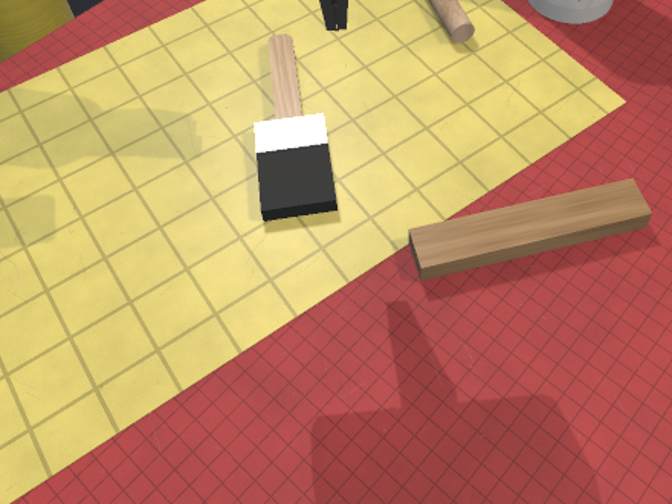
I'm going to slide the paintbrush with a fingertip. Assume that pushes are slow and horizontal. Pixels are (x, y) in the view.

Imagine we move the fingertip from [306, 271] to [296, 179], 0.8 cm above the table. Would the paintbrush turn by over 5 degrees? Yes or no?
No

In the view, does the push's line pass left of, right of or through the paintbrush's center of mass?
Through it

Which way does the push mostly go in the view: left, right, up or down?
up
